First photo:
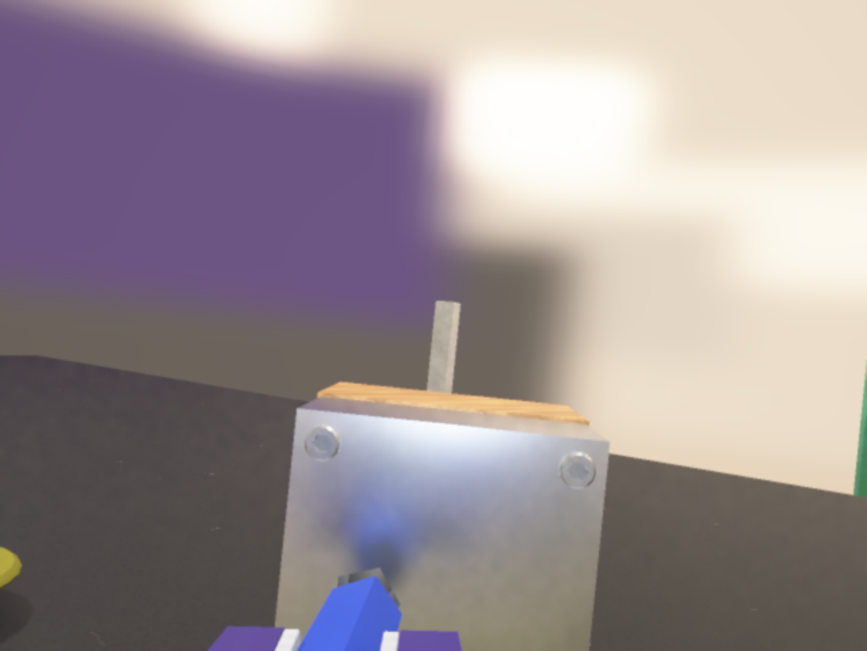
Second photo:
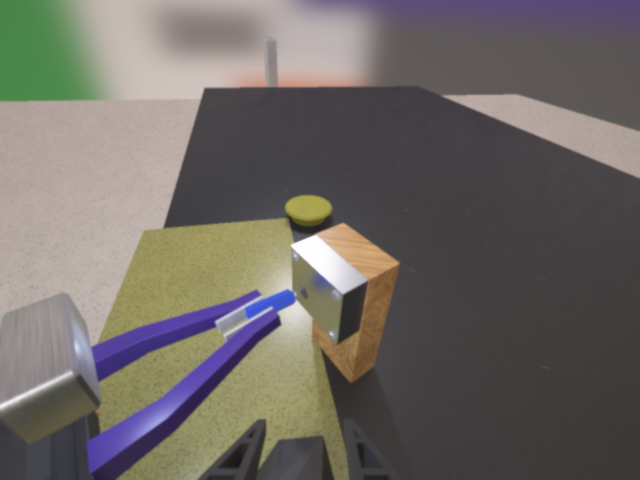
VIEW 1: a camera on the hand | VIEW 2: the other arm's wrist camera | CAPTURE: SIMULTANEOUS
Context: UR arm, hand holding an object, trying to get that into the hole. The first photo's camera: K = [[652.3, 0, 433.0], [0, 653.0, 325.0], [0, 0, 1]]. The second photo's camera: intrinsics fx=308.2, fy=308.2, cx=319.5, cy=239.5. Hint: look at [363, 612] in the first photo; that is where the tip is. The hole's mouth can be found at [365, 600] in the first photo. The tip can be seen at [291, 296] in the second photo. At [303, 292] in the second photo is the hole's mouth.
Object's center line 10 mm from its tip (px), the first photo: [352, 640]
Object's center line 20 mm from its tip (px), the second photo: [266, 307]
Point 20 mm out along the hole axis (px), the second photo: [280, 303]
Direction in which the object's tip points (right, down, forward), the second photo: [0.82, -0.30, 0.49]
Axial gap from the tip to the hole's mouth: 11.0 mm
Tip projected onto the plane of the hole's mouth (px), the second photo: [304, 290]
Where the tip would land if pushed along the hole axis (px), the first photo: [371, 586]
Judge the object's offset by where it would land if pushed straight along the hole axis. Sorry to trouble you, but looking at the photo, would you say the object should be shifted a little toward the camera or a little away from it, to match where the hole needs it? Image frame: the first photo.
away
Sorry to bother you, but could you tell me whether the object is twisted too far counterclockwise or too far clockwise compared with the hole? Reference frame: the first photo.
Counterclockwise
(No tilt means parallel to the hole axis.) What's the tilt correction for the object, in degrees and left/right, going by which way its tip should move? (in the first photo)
2.0° left
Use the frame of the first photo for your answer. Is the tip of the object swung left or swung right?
It's swung right.
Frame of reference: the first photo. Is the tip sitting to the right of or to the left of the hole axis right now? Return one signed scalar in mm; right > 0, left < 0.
0.4
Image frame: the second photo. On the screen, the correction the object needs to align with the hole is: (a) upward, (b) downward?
(b) downward
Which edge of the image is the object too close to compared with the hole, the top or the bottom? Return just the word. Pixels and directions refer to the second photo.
top
